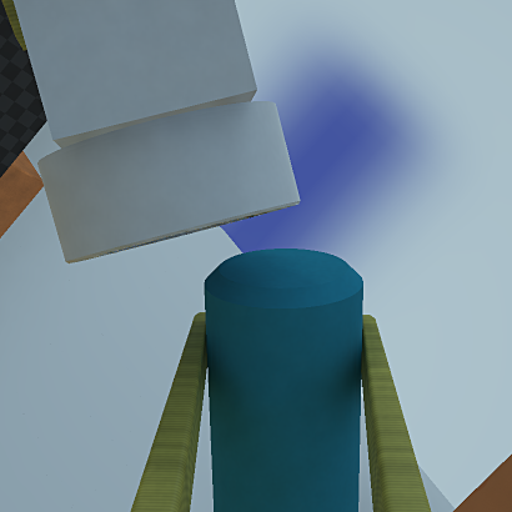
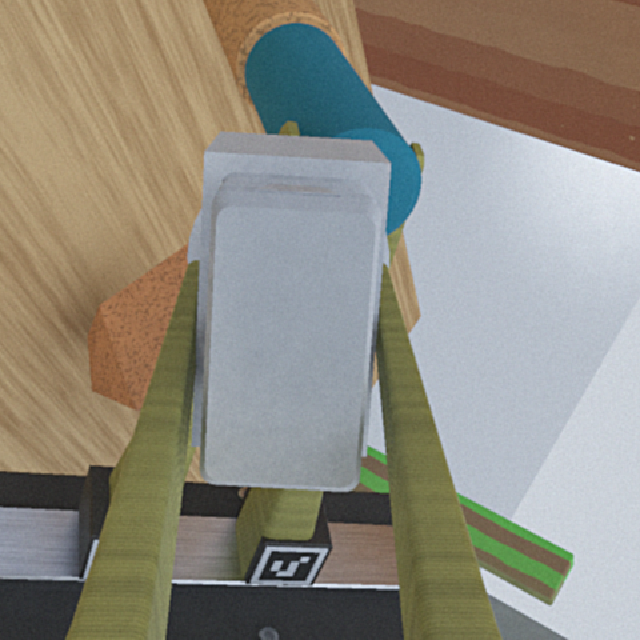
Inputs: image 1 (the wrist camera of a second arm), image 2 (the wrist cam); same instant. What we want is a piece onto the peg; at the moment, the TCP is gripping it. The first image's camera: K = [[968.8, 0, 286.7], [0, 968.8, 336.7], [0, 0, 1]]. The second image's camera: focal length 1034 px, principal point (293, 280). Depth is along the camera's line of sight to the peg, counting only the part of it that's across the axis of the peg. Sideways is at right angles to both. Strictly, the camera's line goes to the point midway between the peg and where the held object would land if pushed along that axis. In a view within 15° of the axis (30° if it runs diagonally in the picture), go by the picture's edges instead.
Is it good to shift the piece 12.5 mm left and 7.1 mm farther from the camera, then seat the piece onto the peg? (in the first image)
Not yet. That move goes the wrong way. Swing the piece's tail end 13° right and 16° closer to the camera, pivoting on its leading end. Shift the piece 12.5 mm right and 7.1 mm farther from the camera. Then push it straight on.
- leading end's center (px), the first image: (184, 233)
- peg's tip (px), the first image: (283, 267)
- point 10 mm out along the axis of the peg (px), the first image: (282, 193)
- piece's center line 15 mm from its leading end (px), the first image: (152, 113)
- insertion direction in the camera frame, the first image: [0.01, 0.93, 0.37]
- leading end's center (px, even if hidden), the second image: (288, 244)
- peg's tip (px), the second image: (362, 193)
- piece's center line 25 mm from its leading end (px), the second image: (288, 280)
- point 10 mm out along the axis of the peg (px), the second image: (378, 221)
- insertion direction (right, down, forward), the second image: [-0.18, -0.50, 0.85]
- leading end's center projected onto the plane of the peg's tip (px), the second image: (280, 225)
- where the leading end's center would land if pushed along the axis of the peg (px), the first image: (187, 286)
